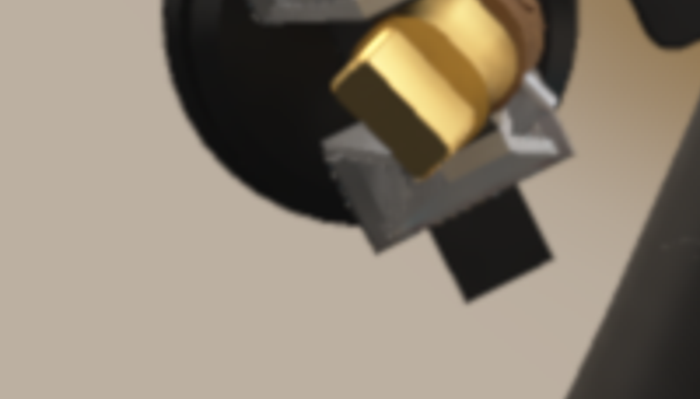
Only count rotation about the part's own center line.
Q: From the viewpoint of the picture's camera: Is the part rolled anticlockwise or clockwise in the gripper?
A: Anticlockwise
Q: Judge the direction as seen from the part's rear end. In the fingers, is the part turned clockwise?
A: Yes
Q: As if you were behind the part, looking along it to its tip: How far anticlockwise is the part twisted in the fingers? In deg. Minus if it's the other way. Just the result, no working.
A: -17
